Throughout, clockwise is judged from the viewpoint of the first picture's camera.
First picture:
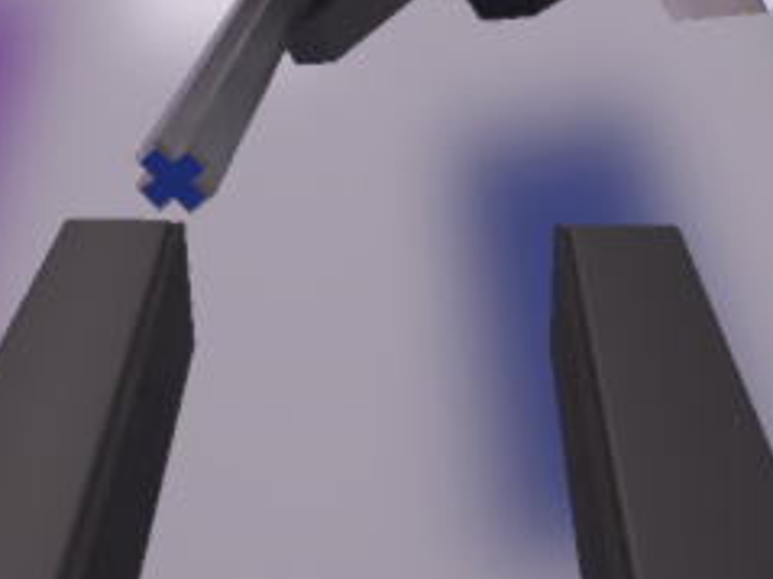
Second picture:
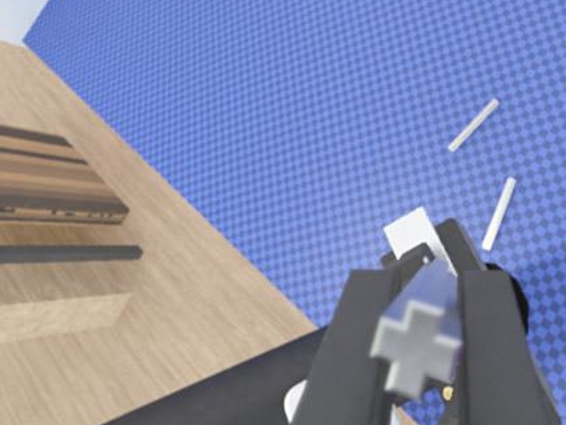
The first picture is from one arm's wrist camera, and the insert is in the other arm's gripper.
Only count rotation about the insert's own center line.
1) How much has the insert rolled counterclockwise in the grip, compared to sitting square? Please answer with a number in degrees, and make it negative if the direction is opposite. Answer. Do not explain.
15
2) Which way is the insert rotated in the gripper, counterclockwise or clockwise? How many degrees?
counterclockwise, 15 degrees
